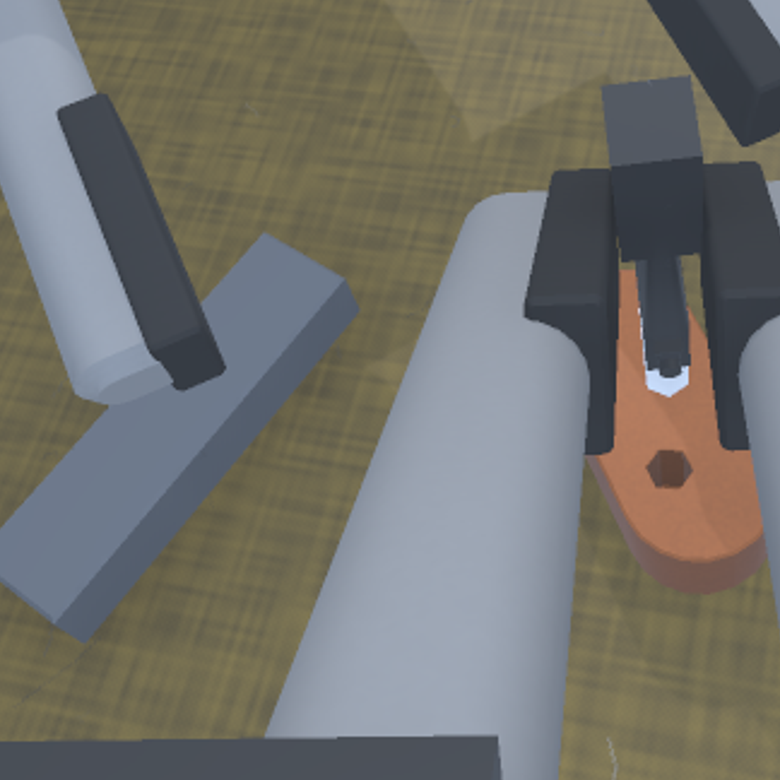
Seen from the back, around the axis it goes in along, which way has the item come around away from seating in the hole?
Clockwise
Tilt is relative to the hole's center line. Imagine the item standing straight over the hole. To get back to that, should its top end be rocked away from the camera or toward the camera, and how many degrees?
Away from the camera, 2 degrees.
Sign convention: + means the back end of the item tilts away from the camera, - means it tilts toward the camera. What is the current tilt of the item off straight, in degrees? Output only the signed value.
-2
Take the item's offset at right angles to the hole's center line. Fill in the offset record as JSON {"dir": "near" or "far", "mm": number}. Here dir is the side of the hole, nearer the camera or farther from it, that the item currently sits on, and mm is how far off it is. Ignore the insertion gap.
{"dir": "near", "mm": 1.3}
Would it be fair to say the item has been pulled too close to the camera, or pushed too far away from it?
pulled
